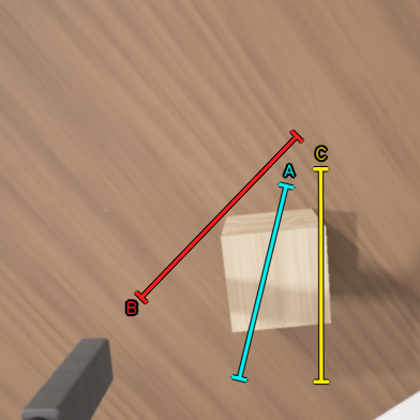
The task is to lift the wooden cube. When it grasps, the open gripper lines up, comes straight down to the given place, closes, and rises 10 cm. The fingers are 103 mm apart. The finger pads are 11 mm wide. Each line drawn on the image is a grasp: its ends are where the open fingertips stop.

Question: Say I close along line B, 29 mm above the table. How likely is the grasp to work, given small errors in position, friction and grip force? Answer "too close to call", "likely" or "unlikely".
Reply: unlikely
